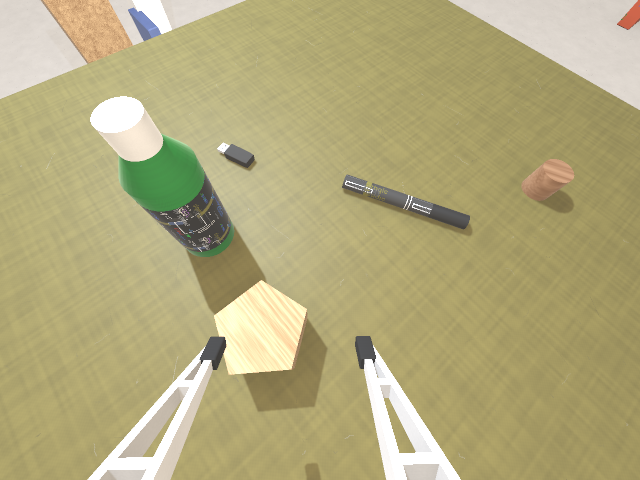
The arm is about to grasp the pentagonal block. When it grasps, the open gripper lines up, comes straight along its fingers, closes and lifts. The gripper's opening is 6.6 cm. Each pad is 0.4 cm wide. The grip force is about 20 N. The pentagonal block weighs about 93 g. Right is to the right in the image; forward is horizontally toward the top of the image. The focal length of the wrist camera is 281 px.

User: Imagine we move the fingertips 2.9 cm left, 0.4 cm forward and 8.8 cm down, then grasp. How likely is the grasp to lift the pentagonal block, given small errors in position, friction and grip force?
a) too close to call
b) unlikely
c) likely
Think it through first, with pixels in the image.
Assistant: Open fingertips: (219, 345) and (302, 344)
Their height above the table: 3.1 cm
Way in: clear.
The fingers overlap it by 2.1 cm from their tips.
Width at the pads: 5.8 cm
Once gripped, the pads press on it about 20° from head-on.
Weight: about 93 g
Center of mass: (264, 331)
The pads can hold that.
Answer: c

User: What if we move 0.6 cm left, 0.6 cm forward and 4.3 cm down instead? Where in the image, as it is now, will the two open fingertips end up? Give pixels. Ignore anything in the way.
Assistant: (236, 337) and (336, 336)

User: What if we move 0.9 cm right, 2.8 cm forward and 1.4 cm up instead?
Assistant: (245, 281) and (374, 281)

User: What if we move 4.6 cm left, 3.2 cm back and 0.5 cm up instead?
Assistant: (108, 417) and (259, 415)

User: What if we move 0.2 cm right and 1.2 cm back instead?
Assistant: (226, 368) and (360, 367)
